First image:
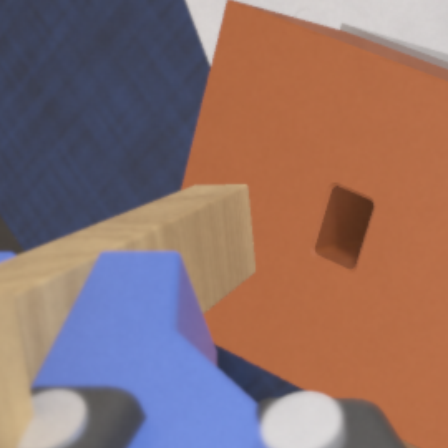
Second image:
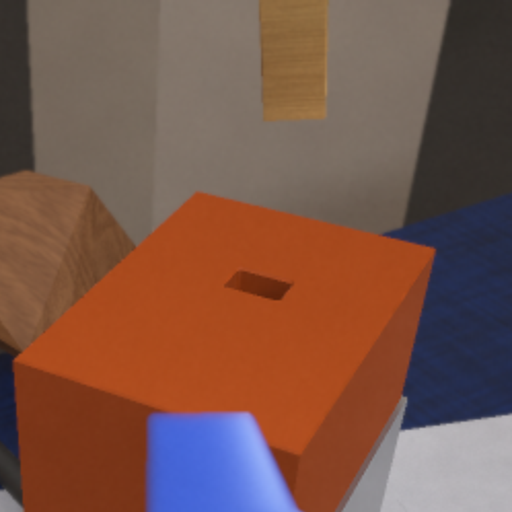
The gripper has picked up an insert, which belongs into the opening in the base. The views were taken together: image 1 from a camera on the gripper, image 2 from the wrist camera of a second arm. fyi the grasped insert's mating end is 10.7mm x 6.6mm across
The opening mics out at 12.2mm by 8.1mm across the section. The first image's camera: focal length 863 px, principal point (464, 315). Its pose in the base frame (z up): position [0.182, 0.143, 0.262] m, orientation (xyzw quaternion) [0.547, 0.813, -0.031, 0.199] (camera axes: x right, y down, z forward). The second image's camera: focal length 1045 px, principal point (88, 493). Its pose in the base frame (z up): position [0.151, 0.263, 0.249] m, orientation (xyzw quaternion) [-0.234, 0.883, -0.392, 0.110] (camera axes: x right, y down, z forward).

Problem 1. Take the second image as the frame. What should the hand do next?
Tilt the insert's back end 6° right and 17° away from the camera, pivoting on its tip. Turn it 20° clockwise, as seen from its back end. Move the insert 0.0030 m left and 0.0059 m away from the camera. Then push it straight in.
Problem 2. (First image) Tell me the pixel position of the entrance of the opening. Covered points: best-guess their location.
(341, 228)
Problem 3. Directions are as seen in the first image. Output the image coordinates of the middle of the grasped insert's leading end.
(225, 229)
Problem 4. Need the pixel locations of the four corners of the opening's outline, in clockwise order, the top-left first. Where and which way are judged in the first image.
(331, 184), (373, 202), (352, 271), (311, 253)
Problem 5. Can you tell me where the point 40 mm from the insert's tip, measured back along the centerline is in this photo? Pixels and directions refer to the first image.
(47, 333)
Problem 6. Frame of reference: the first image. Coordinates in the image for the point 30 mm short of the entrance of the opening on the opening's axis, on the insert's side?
(231, 245)
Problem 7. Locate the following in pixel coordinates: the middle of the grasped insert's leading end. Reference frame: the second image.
(294, 107)
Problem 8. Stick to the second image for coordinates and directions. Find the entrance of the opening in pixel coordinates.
(258, 283)
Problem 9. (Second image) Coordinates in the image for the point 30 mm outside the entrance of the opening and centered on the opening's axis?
(273, 142)
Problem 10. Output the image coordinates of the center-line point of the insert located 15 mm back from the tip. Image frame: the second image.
(294, 32)
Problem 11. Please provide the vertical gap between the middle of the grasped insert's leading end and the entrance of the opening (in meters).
0.0392 m
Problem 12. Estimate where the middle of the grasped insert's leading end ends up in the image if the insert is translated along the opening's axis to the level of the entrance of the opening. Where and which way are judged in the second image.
(271, 299)
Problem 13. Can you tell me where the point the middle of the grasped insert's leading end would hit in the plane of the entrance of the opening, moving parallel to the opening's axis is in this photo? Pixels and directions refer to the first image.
(374, 211)
